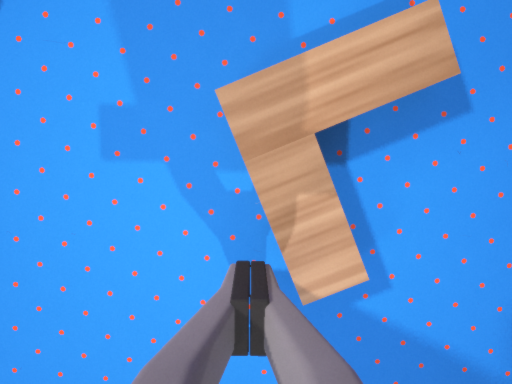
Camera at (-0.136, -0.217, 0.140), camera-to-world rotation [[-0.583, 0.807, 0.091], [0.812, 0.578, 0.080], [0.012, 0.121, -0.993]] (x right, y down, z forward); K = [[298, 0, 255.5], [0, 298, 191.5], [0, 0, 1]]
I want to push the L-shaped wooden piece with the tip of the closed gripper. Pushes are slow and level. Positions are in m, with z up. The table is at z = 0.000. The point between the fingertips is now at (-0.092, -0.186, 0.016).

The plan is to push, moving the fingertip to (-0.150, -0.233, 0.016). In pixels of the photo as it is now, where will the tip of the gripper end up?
(239, 104)

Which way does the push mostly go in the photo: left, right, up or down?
up

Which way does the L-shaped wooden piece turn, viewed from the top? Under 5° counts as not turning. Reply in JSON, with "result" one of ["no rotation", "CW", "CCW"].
{"result": "CW"}
